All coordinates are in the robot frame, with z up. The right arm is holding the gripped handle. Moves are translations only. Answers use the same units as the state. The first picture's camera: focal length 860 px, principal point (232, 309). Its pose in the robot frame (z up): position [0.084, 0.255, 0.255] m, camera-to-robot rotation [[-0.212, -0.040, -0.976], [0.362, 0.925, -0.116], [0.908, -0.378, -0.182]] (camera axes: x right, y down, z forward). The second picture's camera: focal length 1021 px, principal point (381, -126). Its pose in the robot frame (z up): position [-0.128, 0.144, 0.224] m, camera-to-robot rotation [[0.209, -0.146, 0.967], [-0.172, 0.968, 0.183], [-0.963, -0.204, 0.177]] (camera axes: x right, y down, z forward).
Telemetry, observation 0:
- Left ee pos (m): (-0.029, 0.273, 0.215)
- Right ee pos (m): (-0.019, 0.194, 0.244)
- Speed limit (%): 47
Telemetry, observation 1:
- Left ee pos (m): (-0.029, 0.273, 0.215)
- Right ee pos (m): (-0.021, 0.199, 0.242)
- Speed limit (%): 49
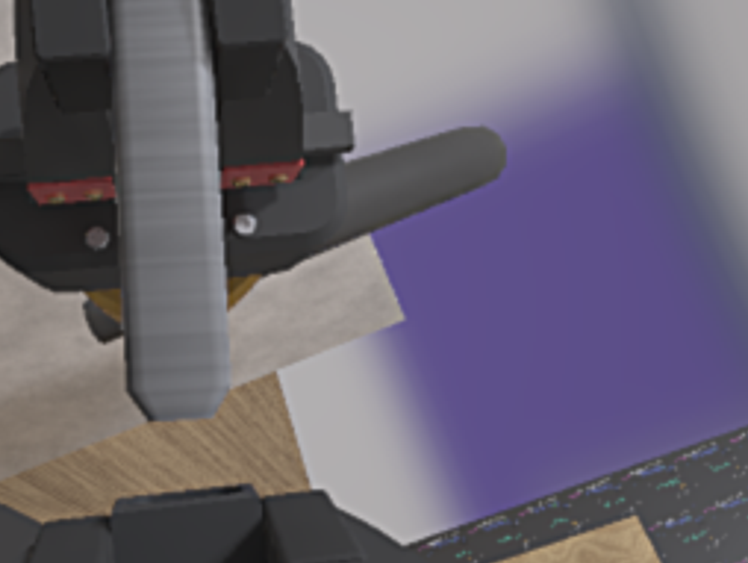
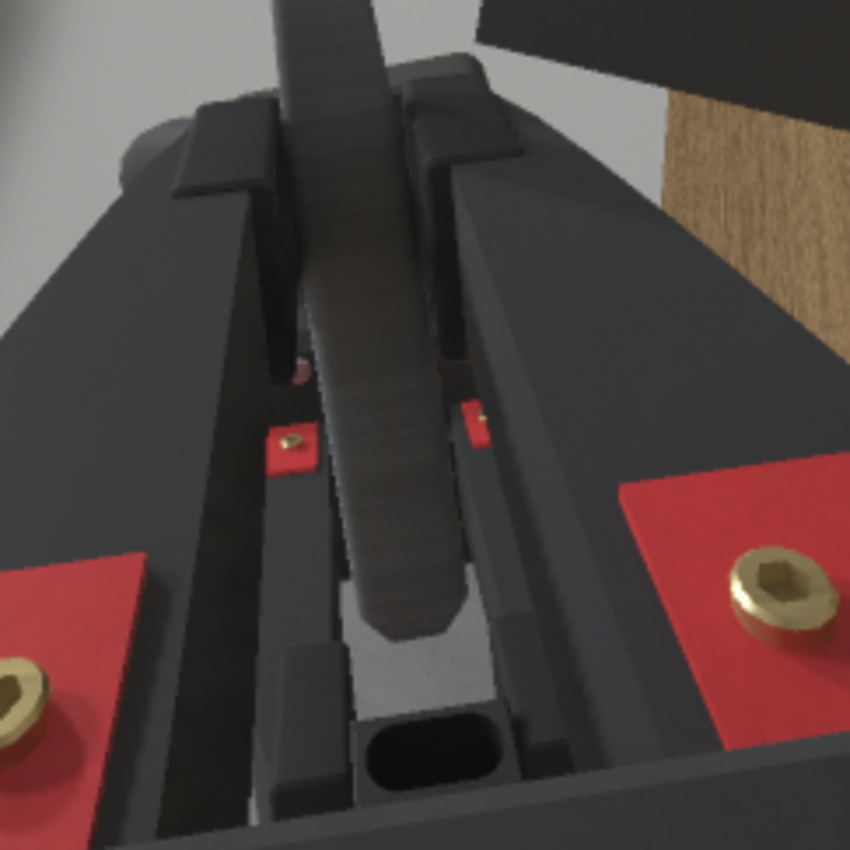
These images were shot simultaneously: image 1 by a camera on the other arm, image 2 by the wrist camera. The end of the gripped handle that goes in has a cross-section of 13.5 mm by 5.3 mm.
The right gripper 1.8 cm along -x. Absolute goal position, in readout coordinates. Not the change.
(-0.039, 0.199, 0.242)
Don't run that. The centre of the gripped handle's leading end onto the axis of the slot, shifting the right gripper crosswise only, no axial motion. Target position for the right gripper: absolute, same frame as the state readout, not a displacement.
(-0.027, 0.198, 0.240)
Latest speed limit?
49%
